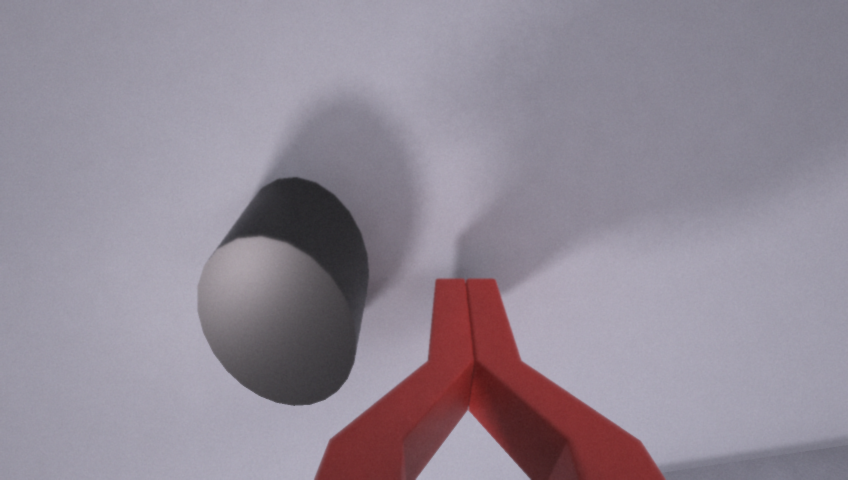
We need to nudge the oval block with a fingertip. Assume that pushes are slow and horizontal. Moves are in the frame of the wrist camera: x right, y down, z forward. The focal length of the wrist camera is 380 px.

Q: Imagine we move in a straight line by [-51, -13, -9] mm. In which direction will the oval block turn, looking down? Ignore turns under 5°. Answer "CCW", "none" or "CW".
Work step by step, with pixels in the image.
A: The push goes from [463, 307] to [260, 260].
In the image, it goes mostly left.
The center of mass is at [295, 300]. Projected to the push's height, it's at [298, 291].
The push's line passes above the center of mass.
Pushing left, above the center of mass, turns it counterclockwise.
Answer: CCW

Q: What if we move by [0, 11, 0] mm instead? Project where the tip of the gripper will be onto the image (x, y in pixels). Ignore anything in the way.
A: [463, 347]

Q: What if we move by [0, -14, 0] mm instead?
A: [463, 256]

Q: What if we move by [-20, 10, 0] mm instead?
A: [387, 342]
